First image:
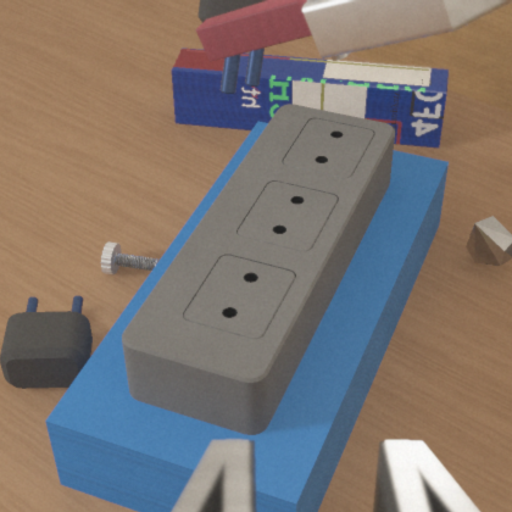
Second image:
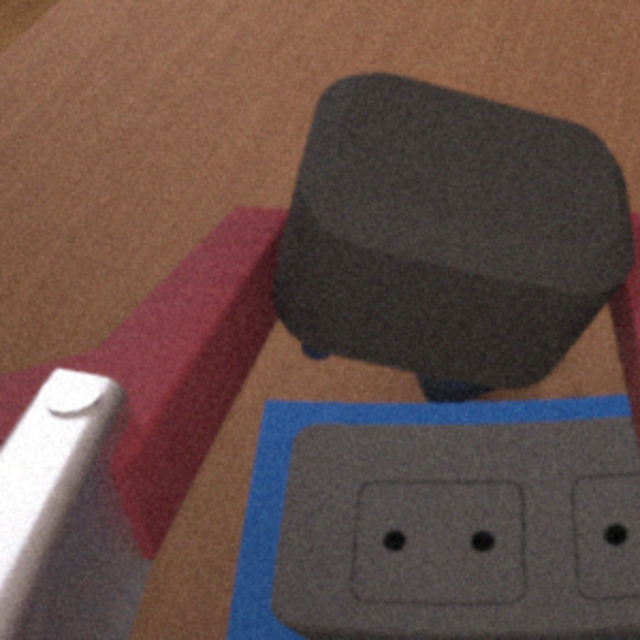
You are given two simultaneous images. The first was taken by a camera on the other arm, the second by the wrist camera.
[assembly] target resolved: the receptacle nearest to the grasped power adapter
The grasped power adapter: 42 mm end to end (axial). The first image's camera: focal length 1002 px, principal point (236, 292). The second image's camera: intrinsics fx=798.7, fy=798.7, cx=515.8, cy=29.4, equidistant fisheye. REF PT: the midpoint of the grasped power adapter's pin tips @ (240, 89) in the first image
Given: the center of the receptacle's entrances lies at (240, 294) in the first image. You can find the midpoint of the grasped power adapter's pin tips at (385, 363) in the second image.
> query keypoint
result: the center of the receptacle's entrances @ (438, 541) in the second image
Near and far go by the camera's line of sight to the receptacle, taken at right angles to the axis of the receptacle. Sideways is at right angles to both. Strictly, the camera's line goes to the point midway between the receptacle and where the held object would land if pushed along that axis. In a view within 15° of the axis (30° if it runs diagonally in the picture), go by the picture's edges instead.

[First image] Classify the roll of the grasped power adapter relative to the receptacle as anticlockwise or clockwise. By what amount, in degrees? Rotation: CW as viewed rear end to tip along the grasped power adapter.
Clockwise, 1 degree

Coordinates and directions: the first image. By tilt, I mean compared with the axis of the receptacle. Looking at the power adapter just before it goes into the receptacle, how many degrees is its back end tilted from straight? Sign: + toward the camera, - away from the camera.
-21°

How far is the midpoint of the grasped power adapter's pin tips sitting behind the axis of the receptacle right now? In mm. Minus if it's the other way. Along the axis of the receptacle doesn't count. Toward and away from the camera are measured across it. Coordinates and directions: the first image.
3.8

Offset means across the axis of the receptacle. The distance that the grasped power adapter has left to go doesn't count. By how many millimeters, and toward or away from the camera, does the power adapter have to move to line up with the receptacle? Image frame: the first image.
3.8 mm toward the camera.

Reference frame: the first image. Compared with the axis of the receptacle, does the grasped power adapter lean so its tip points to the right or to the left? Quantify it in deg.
Left, 10 degrees
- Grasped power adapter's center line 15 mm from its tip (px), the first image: (247, 37)
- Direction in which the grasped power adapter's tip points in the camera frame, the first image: [-0.14, 0.92, 0.37]
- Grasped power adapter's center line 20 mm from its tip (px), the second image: (423, 285)
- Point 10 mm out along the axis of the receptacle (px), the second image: (431, 527)
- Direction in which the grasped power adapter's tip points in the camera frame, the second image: [-0.34, 0.76, 0.56]
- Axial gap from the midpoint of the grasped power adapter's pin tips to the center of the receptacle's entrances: 79.6 mm
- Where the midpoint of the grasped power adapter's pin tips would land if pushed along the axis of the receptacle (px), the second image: (457, 541)
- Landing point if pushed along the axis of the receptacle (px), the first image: (244, 287)
